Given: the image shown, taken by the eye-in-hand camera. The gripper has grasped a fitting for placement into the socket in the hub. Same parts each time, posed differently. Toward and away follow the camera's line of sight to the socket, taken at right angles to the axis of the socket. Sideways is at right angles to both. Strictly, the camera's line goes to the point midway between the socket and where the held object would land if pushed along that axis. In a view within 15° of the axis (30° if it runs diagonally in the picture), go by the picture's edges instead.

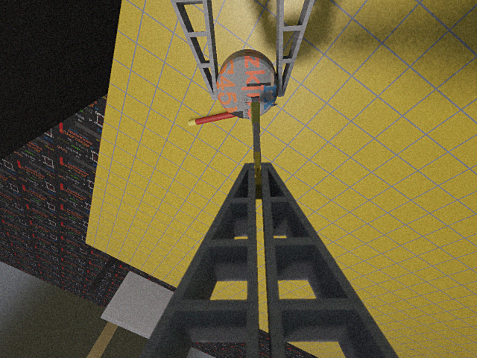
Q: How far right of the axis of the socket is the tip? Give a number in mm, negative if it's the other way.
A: 0.0
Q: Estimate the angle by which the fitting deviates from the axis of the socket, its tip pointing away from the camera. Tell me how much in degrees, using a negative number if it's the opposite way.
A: 0
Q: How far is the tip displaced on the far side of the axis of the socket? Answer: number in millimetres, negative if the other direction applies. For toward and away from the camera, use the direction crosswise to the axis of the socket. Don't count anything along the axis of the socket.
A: 0.0
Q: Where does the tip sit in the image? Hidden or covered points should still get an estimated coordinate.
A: (254, 99)
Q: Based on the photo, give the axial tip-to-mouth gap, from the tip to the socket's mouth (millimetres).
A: 0.1 mm

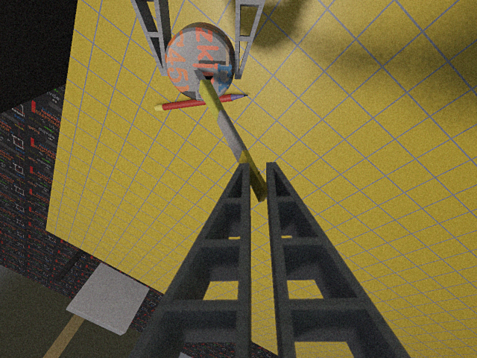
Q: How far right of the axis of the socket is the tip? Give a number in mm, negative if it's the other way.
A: -7.6
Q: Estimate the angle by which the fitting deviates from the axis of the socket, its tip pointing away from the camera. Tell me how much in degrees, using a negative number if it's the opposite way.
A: -1
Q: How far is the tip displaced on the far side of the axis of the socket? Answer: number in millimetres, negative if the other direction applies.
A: -0.9
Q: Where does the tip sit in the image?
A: (196, 72)
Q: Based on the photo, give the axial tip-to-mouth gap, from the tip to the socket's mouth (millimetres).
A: 2.4 mm

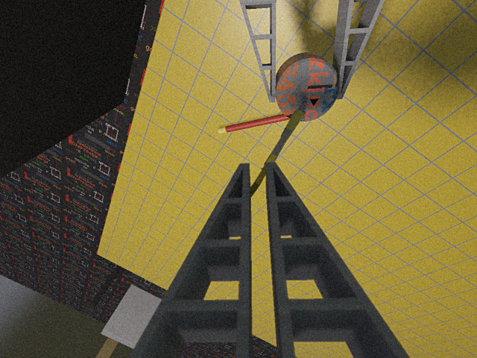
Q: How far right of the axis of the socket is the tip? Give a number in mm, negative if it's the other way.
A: -8.8
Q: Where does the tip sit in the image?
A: (302, 108)
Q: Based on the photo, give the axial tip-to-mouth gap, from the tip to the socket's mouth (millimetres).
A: 4.2 mm

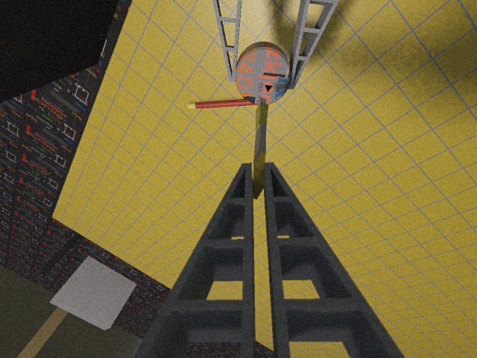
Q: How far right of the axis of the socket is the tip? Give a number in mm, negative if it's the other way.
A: -5.4
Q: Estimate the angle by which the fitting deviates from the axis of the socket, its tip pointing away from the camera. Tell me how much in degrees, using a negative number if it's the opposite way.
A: 1
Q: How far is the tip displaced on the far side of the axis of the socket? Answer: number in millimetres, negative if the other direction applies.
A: -1.6
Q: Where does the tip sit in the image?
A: (262, 99)
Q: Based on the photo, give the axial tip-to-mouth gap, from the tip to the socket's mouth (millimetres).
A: 24.5 mm

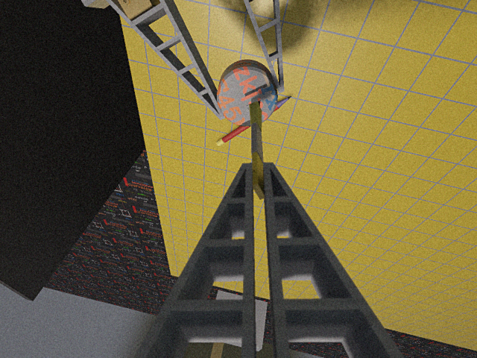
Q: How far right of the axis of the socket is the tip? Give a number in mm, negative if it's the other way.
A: -1.2
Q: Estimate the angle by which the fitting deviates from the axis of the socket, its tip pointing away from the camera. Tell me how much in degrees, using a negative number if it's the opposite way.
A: 0
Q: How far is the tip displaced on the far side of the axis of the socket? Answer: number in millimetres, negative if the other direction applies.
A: -4.1
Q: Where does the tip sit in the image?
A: (255, 99)
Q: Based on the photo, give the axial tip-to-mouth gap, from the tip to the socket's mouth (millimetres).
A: 0.2 mm
